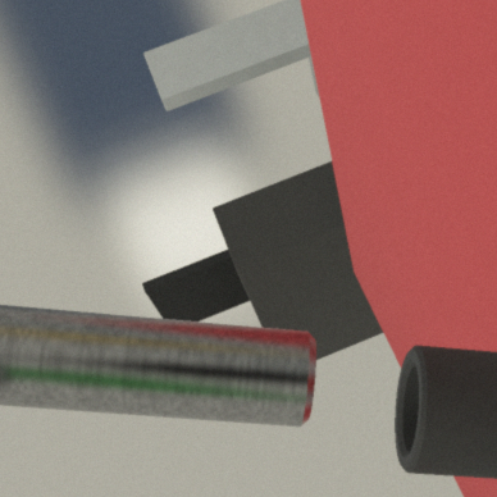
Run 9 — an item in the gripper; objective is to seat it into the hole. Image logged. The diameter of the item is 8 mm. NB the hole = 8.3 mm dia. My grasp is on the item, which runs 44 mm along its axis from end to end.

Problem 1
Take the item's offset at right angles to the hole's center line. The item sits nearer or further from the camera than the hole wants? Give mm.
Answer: Nearer, 8.4 mm.
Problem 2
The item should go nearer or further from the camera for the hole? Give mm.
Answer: Further, 8.4 mm.
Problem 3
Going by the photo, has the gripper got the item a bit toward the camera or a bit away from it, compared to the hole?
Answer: A bit toward the camera, 8.4 mm.
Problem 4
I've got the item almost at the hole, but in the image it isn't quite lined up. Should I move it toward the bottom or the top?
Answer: bottom
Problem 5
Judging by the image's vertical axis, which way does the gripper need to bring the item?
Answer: Down
